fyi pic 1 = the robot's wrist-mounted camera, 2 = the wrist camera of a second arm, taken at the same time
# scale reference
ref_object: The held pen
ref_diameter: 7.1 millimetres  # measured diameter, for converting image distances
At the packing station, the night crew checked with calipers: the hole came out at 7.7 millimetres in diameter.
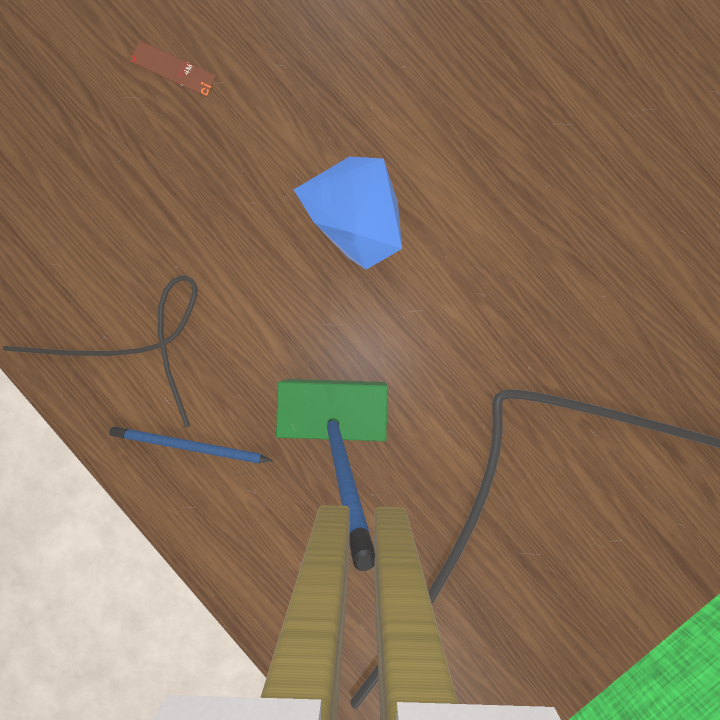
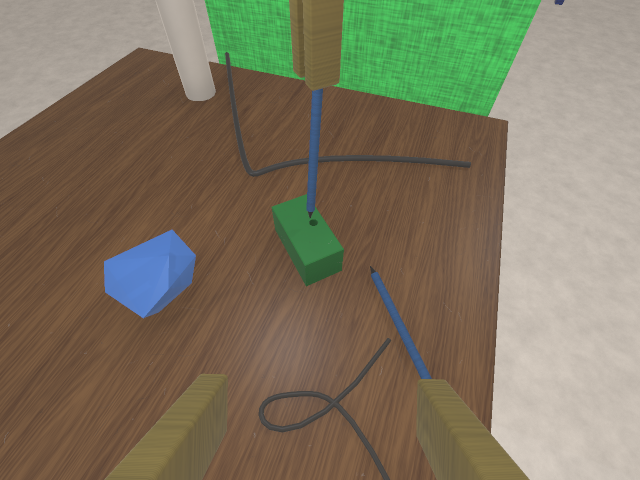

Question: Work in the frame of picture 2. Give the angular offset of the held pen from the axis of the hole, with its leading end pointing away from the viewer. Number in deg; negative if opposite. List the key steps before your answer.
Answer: Leading end at [310, 218]
50 mm back along its center line: [313, 165]
If it were straight, that would be at [308, 174]
The difference has a component of 10.3 px away from the viewer
At about 0.9 px/mm, that's 10.3 / 0.9 = 11.4 mm
Its rear end leans asin(11.4 / 50) = 13° that way, so its leading end points toward the viewer
Answer: -13
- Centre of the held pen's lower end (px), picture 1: [331, 421]
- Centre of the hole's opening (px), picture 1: [333, 424]
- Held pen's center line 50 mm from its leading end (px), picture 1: [339, 455]
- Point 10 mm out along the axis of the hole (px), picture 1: [331, 427]
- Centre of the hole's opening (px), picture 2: [313, 222]
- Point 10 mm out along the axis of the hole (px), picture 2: [313, 214]
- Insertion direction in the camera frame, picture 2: [0.00, 0.59, 0.80]
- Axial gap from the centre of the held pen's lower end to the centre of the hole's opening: 8.0 mm
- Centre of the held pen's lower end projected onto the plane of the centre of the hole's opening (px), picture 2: [310, 224]
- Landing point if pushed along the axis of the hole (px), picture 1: [332, 418]
